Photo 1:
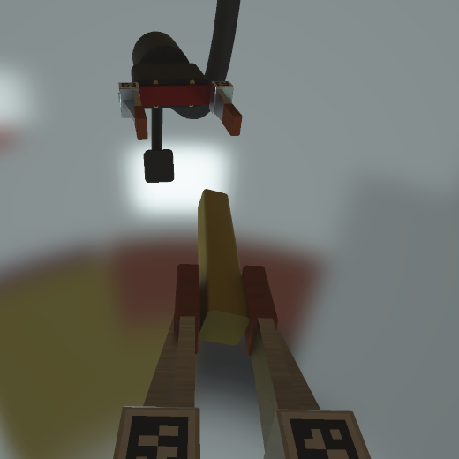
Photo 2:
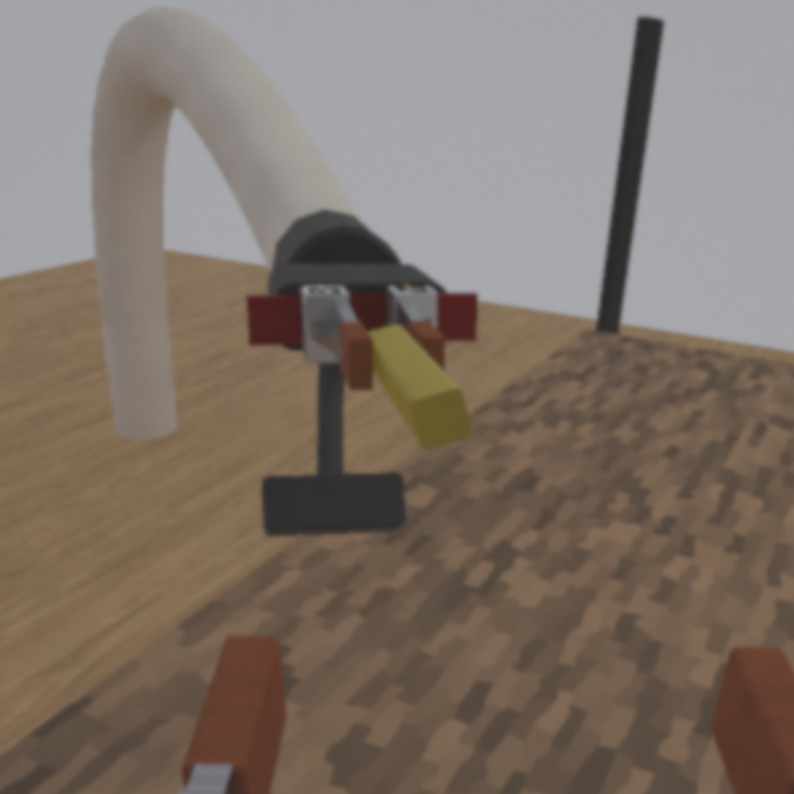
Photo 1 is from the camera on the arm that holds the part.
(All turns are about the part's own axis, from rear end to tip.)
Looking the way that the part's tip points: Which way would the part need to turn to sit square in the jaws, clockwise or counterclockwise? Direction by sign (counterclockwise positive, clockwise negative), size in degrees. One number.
14
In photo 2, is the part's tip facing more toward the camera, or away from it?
Toward
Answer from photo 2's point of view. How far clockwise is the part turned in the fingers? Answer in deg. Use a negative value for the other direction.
-14
